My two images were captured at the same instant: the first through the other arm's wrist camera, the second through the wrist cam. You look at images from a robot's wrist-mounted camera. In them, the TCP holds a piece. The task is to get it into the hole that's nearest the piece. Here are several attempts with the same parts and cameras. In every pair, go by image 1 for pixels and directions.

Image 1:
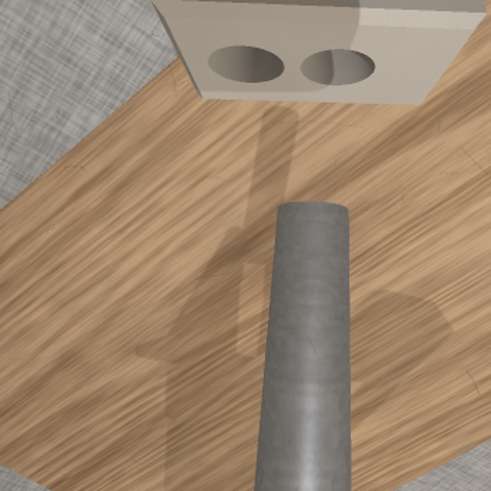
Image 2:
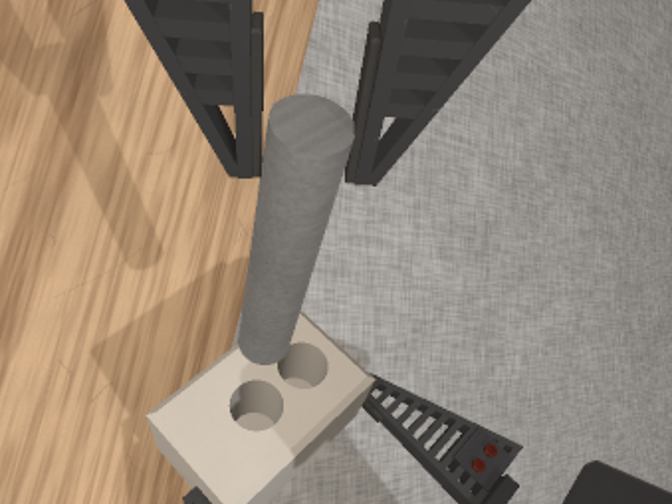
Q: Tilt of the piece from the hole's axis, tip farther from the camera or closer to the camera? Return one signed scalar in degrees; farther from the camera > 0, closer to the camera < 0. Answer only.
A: 3
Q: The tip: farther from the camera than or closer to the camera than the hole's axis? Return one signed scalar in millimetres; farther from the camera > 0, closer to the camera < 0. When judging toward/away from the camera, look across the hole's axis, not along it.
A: 3.9
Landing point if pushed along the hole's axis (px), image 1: (314, 76)

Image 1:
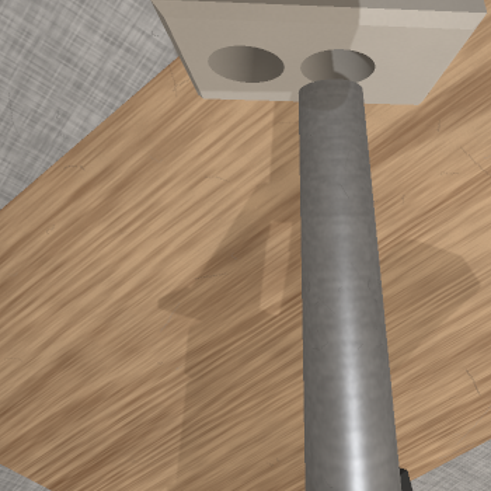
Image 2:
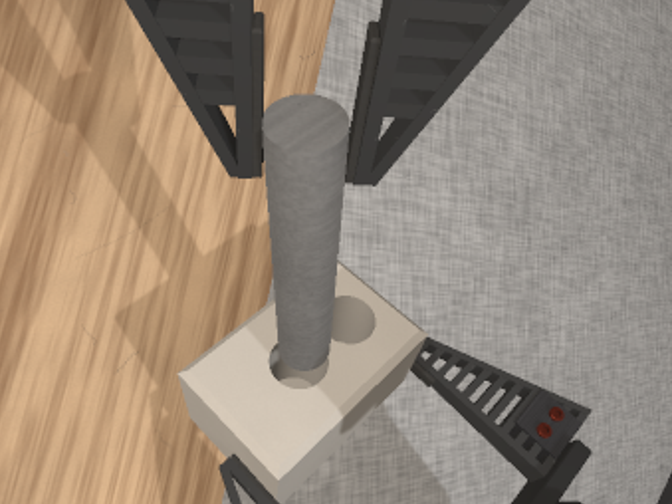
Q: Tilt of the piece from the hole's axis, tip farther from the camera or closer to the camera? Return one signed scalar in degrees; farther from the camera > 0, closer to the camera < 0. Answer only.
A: -3
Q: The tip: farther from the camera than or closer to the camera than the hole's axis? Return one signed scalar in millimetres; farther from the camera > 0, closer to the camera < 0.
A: -0.1
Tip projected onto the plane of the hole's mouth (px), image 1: (330, 68)

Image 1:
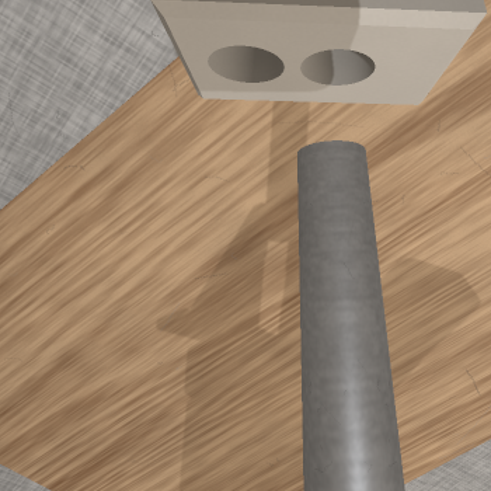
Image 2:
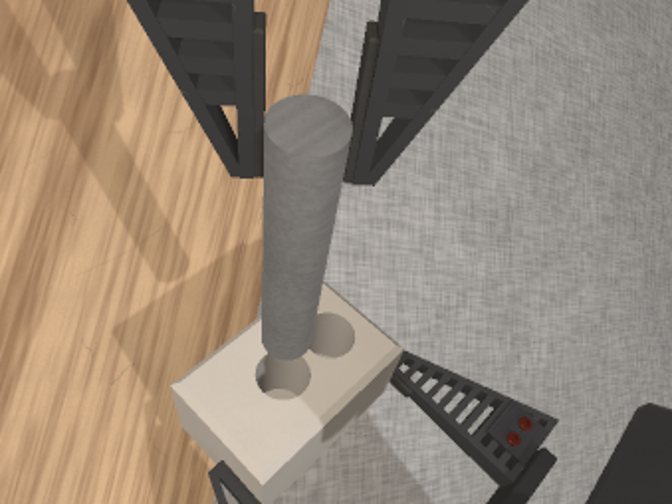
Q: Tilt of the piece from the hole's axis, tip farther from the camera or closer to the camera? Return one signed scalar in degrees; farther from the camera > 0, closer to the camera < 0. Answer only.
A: 2
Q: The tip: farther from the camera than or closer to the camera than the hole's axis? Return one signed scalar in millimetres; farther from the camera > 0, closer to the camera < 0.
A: 1.2
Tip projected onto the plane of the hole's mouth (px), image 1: (330, 71)
